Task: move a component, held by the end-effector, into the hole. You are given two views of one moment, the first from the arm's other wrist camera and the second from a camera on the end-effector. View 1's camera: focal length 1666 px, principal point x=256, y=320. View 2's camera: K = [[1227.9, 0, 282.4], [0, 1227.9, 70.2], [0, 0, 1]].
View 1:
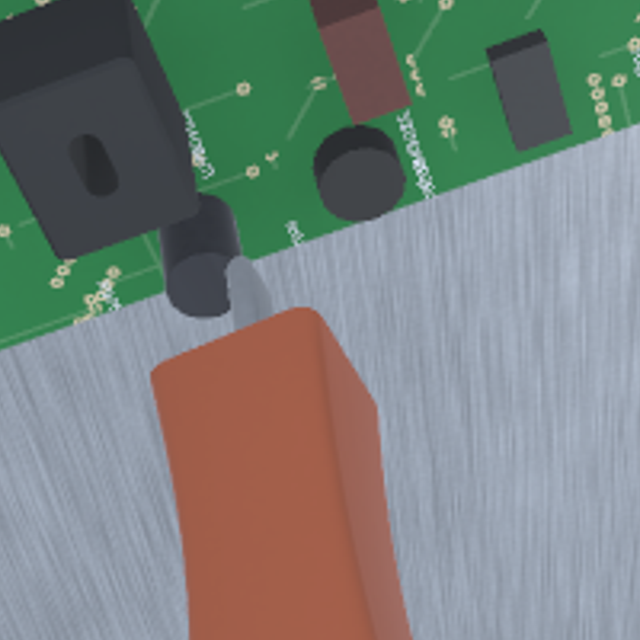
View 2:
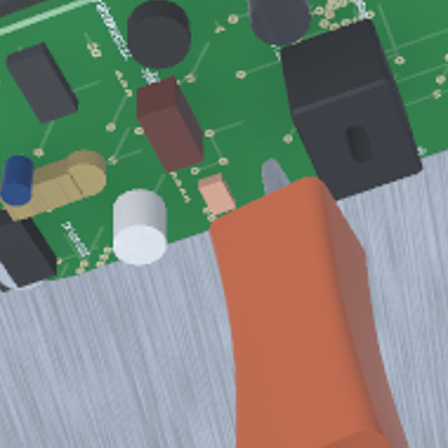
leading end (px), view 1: x=247, y=276
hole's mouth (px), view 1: x=93, y=166
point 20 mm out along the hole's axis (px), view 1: x=106, y=330
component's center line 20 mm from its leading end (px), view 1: x=279, y=482
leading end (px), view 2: x=276, y=174
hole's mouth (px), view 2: x=358, y=144
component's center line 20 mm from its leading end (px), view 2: x=298, y=296
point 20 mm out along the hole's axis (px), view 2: x=388, y=265
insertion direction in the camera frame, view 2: [-0.10, -0.57, 0.81]
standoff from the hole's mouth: 9.4 mm
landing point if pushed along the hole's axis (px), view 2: x=268, y=121
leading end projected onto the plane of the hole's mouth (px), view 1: x=233, y=204
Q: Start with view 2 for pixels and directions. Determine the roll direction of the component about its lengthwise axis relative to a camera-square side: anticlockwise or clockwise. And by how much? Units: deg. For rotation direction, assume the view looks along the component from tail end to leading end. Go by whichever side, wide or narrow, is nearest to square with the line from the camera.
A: 18° anticlockwise
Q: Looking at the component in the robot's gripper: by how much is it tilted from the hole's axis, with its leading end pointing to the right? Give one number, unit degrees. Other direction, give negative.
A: -1
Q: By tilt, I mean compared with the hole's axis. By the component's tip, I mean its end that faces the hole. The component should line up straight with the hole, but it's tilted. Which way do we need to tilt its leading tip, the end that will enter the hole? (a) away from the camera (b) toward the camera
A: b
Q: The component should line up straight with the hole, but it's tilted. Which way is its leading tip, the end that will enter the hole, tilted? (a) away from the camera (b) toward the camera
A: a
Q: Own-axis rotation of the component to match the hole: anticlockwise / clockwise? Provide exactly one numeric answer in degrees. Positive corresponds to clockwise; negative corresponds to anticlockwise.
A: 6
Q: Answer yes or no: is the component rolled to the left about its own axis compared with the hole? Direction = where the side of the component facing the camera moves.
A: yes
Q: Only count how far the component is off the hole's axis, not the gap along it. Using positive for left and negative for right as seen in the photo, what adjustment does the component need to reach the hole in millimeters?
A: -9.7 mm
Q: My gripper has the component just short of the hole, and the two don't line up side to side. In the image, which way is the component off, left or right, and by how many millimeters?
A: Left, 9.7 mm
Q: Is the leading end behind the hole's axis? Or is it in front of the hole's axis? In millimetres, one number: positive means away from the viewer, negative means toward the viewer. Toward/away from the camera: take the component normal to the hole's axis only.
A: -5.9
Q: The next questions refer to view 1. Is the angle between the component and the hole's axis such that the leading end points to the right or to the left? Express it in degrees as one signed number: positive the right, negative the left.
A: 1
